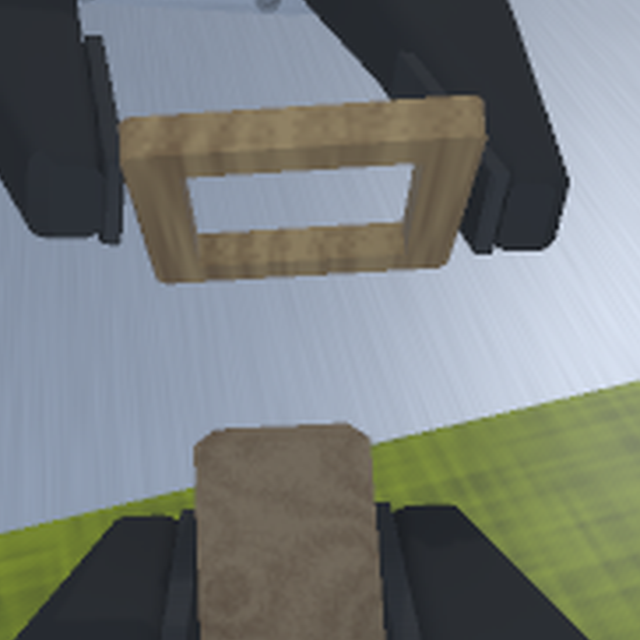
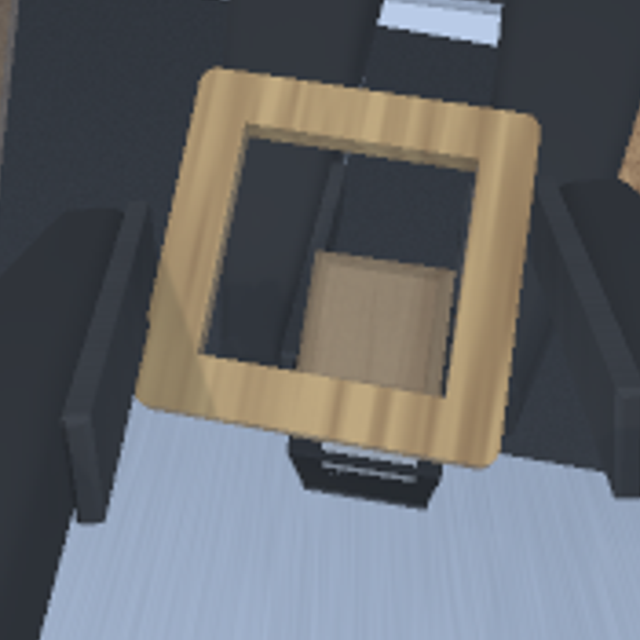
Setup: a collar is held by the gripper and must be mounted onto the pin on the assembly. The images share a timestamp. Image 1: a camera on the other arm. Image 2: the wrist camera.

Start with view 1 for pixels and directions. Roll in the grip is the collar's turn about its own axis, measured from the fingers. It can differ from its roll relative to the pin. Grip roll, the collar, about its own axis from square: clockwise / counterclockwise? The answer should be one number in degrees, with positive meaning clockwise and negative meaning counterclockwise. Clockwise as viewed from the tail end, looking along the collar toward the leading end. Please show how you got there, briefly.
Across its leading end, its midline runs from (139, 229) to (465, 209)
Square in the fingers, that would run from (139, 214) to (457, 224)
So it's rolled about 13° clockwise
Answer: 13
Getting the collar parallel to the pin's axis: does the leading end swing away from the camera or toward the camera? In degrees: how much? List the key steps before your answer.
Leading end at (301, 219)
10 mm back along its center line: (296, 133)
If it were straight, that would be at (296, 133)
The difference has a component of 0.0 px toward the camera
At about 4.25 px/mm, that's 0.0 / 4.25 = 0.0 mm
Its tail end leans asin(0.0 / 10) = 0° that way
Answer: 0 degrees
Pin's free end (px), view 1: (280, 441)
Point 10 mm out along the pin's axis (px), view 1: (275, 347)
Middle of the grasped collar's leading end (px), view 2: (342, 264)
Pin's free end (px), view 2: (375, 325)
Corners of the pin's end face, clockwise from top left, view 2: (329, 264), (437, 280), (423, 389), (312, 371)
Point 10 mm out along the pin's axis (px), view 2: (375, 307)
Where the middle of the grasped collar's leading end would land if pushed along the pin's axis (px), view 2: (346, 315)
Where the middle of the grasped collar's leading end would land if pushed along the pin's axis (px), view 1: (315, 437)
